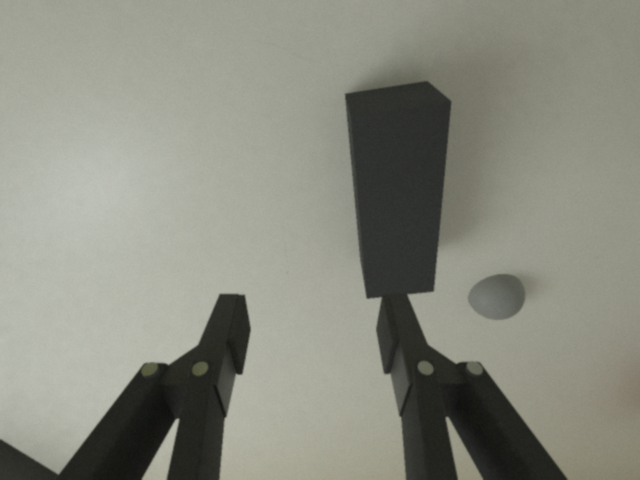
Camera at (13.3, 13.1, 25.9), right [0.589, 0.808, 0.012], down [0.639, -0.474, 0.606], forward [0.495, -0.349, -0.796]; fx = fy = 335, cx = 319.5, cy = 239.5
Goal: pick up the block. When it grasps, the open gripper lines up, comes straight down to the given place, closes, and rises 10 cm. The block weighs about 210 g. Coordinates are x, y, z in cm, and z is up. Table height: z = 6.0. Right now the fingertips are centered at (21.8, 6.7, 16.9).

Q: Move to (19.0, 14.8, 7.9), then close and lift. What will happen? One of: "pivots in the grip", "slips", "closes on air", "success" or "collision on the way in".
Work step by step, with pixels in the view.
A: Open fingertips: (358, 75) and (465, 76)
Their height above the table: 1.9 cm
Way in: clear.
The fingers overlap it by 2.2 cm from their tips.
They meet a corner or a slope.
That's too steep for friction to hold.
Answer: slips

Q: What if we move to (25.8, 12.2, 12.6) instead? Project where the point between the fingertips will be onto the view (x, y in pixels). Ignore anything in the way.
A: (447, 245)

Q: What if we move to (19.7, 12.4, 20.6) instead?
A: (456, 290)
